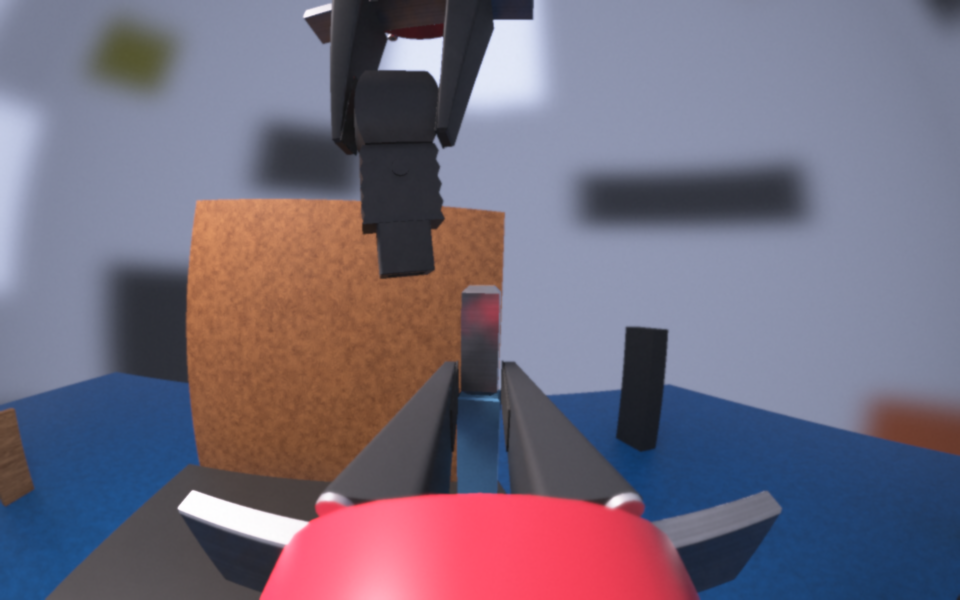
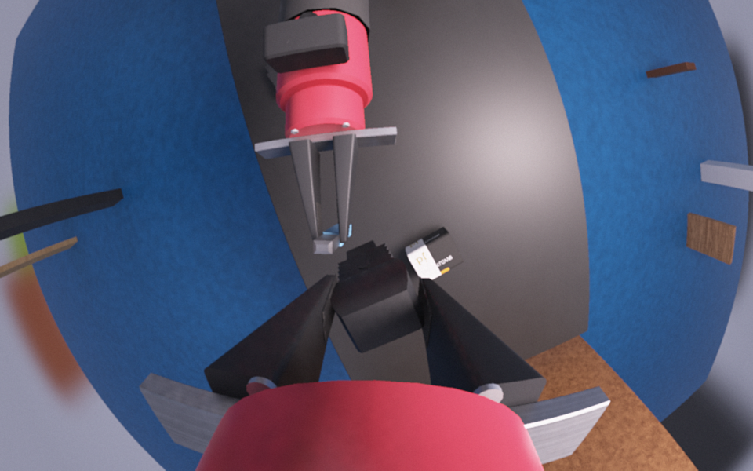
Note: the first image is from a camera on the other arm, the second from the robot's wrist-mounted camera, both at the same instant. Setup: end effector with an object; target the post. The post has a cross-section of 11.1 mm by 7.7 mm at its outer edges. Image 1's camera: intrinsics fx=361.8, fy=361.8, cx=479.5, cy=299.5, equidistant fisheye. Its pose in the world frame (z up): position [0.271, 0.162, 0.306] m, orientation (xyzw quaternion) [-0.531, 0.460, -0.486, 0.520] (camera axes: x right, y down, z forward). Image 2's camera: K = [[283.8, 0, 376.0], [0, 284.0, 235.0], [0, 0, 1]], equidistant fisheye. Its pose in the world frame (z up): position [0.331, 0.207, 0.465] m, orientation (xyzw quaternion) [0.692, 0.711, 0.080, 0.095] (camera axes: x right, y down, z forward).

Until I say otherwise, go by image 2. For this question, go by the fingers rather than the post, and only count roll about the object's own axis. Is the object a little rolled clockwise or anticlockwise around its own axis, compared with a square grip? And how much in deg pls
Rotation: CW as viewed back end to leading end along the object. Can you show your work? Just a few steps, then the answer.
Across its leading end, its midline runs from (350, 262) to (378, 250)
Square in the fingers, that would run from (349, 256) to (379, 256)
So it's rolled about 24° anticlockwise
Final answer: Anticlockwise, 24 degrees

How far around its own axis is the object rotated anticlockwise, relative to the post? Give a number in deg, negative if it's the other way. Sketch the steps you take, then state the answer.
Across its leading end, its midline runs from (350, 262) to (378, 250)
Matched to the post, that would run from (349, 256) to (379, 256)
So it's rolled about 24° anticlockwise
Final answer: +24

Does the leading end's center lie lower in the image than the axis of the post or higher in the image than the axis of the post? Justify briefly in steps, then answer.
Leading end at (364, 256), post at (322, 247)
Gap along the axis ≈ 2.7 mm
Pushed straight on, it lands at (364, 255)
Its miss has a component of 7.1 px toward the bottom of the picture
Scale that way ≈ 1.73 px/mm
Offset = 7.1 / 1.73 = 4.1 mm
Final answer: Lower

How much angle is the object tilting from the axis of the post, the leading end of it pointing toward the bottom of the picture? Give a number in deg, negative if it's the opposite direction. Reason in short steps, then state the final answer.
Leading end at (364, 256)
50 mm back along its center line: (375, 294)
If it were straight, that would be at (357, 282)
The difference has a component of 12.7 px toward the bottom of the picture
At about 2.43 px/mm, that's 12.7 / 2.43 = 5.2 mm
Its back end leans asin(5.2 / 50) = 6° that way, so its leading end points toward the top of the picture
Final answer: -6

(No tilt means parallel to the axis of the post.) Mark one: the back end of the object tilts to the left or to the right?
right

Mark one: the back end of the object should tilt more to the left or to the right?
left

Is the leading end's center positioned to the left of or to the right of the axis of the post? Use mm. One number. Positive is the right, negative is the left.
+24.5
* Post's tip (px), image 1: (481, 285)
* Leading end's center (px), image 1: (406, 274)
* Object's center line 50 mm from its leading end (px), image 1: (396, 133)
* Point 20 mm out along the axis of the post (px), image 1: (483, 218)
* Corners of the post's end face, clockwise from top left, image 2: (315, 244), (328, 244), (328, 251), (315, 250)
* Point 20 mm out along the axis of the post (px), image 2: (314, 254)
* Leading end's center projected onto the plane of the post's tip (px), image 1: (406, 283)
